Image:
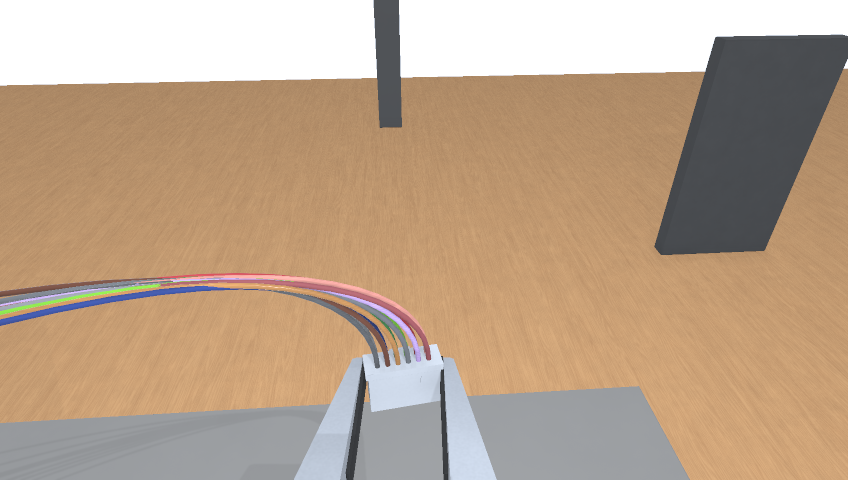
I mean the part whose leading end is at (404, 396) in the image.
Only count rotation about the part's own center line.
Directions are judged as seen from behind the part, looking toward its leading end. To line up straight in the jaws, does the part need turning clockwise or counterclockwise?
Clockwise

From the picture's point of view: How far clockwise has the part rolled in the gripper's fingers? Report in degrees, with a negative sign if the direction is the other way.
-12
